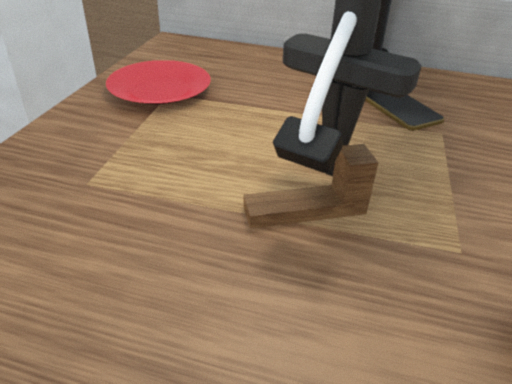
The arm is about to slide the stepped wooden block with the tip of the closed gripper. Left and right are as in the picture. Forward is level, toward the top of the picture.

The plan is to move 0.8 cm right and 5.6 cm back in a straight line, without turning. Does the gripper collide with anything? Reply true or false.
true
